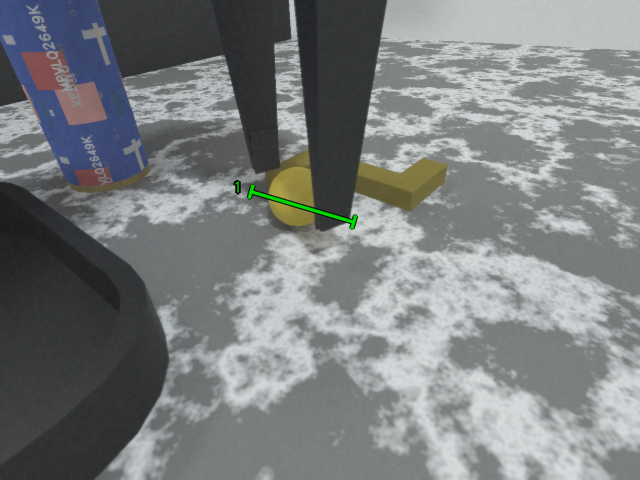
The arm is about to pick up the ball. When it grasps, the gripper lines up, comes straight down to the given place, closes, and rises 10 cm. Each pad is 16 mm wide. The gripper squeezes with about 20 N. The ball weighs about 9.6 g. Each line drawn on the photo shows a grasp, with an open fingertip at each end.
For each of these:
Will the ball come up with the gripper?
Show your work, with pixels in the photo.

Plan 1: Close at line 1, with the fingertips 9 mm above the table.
Open fingertips: [251, 191] and [353, 222]
Way in: clear.
The fingers overlap it by 23 mm from their tips.
Width at the pads: 30 mm
Once gripped, the pads press on it head-on.
Weight: about 9.6 g
Center of mass: [297, 196], 2 mm horizontally from the middle of where it's gripped
The pads can hold that.
Answer: Yes
